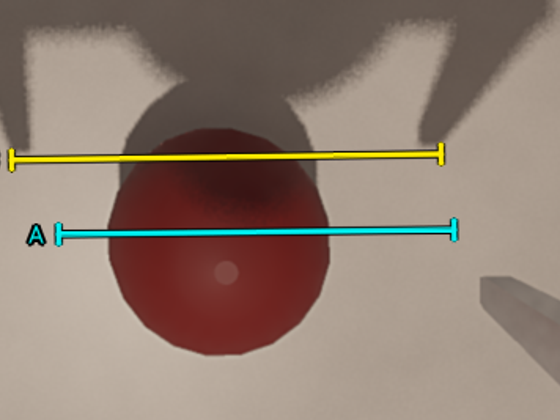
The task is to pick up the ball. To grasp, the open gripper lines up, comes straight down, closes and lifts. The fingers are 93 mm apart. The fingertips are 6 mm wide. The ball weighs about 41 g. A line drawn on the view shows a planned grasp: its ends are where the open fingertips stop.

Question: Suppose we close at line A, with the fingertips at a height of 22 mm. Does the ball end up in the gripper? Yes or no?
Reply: Yes
